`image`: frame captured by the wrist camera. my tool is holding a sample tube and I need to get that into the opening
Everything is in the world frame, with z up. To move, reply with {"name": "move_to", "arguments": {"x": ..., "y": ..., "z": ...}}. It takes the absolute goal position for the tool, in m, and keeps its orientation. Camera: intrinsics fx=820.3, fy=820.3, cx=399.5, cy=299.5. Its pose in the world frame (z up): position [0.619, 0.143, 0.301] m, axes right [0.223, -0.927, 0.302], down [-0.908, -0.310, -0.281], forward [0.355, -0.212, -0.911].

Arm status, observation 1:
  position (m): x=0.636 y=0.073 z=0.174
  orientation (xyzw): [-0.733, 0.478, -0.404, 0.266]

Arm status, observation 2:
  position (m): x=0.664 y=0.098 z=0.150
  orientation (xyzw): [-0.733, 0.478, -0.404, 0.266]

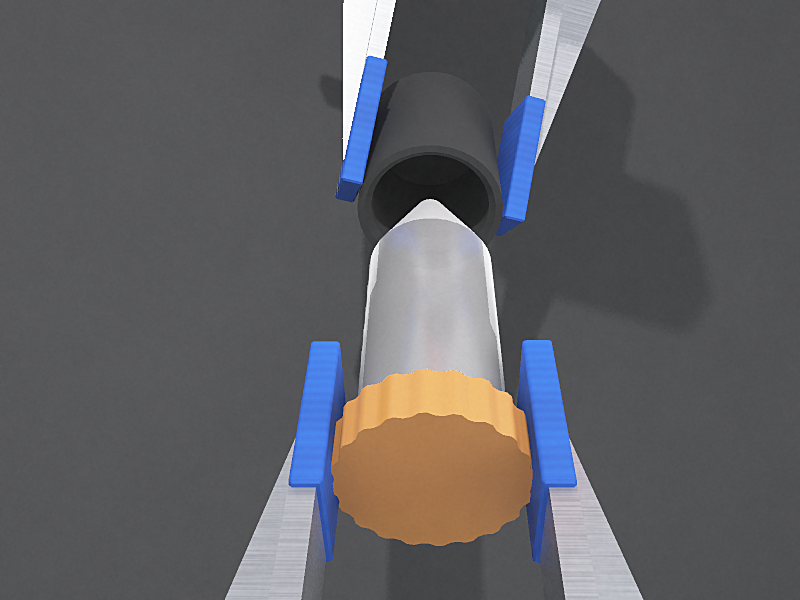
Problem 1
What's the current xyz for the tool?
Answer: x=0.664 y=0.098 z=0.150
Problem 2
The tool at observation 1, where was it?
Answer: x=0.636 y=0.073 z=0.174
